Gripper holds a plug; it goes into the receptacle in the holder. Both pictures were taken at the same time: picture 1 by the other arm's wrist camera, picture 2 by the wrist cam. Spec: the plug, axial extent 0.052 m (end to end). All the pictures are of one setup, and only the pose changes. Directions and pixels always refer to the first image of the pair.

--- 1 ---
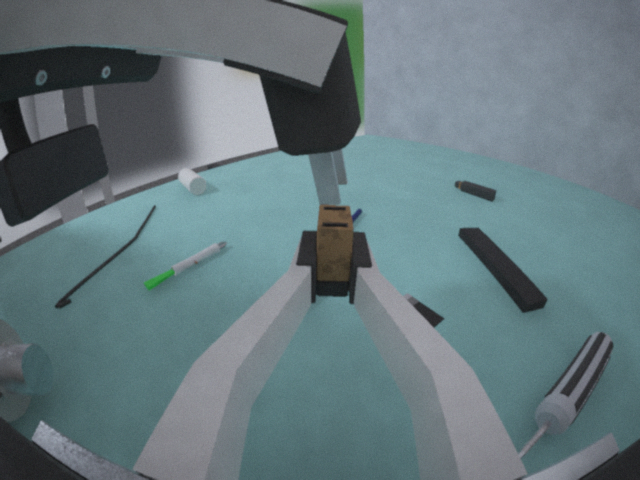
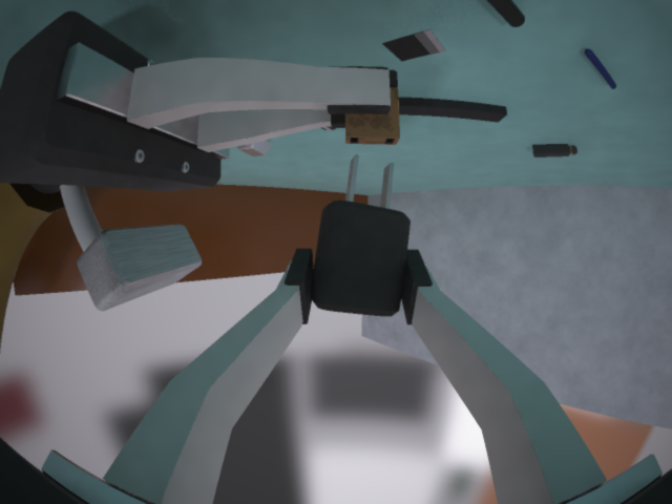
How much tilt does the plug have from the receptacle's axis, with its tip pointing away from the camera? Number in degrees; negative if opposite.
8
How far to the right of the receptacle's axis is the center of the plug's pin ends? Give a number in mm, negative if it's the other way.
-0.4
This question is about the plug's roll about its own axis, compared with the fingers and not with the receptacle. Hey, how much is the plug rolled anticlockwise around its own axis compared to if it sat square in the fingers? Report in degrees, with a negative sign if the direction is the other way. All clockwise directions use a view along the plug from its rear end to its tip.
-13
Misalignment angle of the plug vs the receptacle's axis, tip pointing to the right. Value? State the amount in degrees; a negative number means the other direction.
11
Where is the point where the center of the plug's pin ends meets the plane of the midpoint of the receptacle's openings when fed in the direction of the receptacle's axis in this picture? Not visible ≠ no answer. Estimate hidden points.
(333, 216)
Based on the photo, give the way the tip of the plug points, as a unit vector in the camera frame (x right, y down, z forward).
[0.19, 0.79, 0.59]

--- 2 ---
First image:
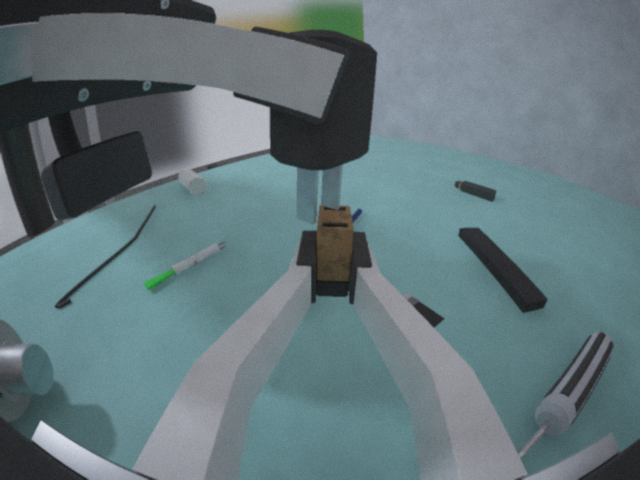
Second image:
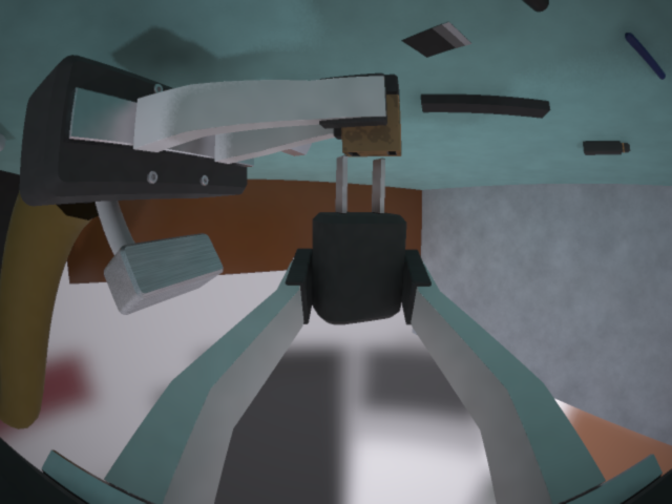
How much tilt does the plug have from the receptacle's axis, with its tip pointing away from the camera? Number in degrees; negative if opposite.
2
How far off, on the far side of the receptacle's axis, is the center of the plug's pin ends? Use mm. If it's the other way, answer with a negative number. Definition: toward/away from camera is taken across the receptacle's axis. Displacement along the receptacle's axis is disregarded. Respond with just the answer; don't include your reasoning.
-3.1
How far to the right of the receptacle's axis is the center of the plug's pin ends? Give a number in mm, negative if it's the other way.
-5.2
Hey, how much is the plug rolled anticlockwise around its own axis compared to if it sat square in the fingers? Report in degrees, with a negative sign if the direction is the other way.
-21
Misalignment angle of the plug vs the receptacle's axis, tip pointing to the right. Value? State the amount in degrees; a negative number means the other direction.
-2
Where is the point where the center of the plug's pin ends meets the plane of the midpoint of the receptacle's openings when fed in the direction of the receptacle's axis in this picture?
(318, 219)
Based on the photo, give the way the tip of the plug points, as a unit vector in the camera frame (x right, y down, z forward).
[-0.05, 0.85, 0.53]

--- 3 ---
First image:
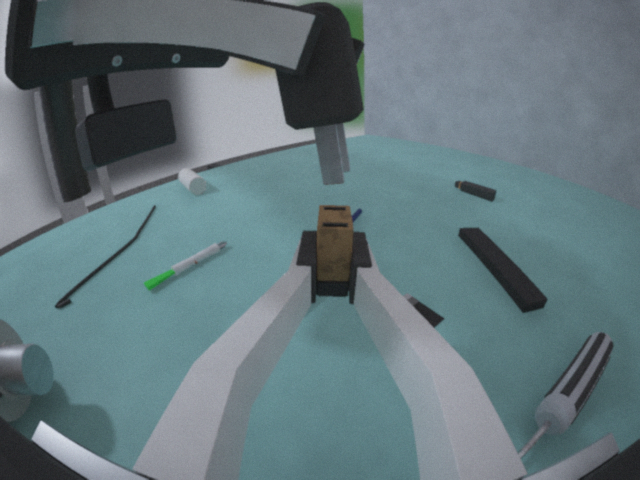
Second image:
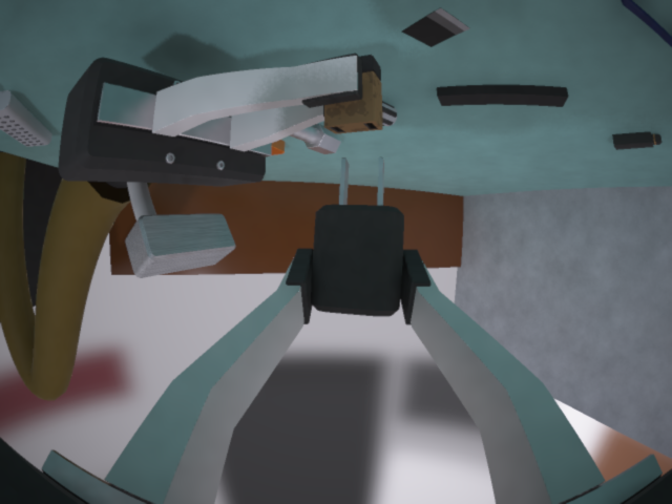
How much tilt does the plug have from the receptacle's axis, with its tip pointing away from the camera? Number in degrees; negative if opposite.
-1
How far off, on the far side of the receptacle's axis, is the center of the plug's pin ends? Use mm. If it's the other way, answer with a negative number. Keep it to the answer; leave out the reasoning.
3.3
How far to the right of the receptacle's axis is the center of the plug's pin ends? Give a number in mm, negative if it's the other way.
0.5
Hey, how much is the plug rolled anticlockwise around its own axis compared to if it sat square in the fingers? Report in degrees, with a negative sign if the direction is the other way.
9
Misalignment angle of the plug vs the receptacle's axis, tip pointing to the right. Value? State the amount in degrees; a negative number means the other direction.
10
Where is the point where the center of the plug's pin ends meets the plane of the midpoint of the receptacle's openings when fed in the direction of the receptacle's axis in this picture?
(336, 212)
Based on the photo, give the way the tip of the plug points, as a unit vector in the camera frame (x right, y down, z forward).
[0.17, 0.87, 0.47]
